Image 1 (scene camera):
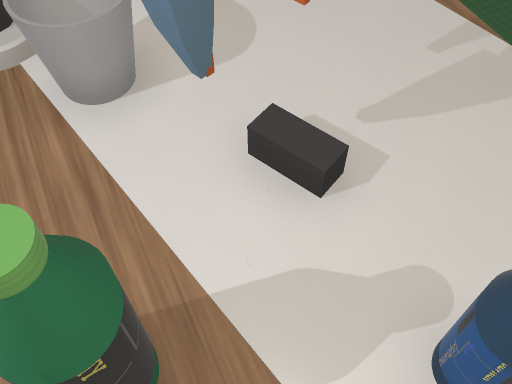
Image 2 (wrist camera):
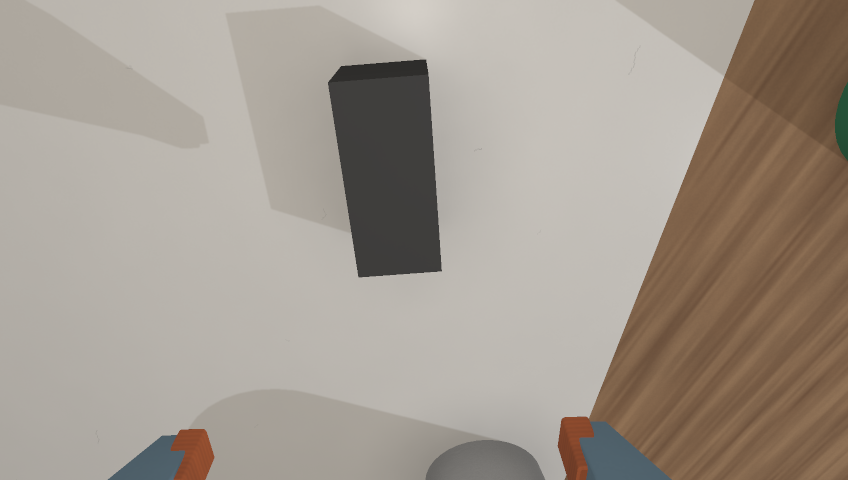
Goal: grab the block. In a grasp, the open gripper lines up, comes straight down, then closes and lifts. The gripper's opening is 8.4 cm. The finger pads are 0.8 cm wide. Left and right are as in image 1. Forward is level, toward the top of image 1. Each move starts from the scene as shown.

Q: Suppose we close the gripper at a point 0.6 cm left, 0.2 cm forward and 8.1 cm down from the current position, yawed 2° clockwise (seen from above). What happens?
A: The fingers miss it, and close on air.

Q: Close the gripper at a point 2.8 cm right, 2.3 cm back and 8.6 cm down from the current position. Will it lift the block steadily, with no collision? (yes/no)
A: yes

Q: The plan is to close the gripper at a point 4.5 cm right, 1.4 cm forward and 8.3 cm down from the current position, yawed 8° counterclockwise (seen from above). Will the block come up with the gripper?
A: No.
